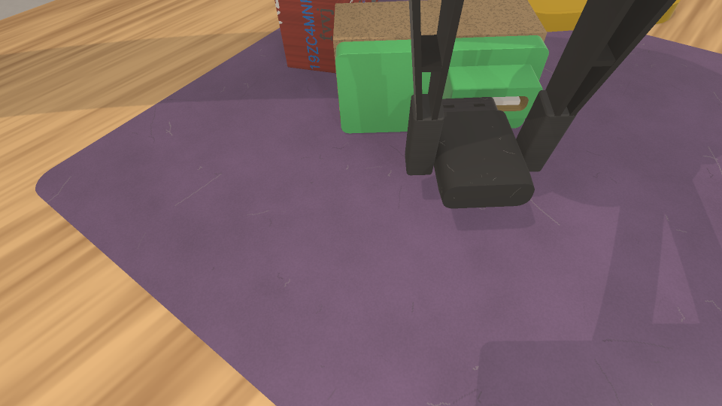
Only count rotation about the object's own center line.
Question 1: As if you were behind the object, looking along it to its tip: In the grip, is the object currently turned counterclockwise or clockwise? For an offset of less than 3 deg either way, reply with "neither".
neither
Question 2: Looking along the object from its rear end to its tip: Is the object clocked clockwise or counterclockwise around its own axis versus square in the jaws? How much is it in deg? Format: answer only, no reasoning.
0 deg
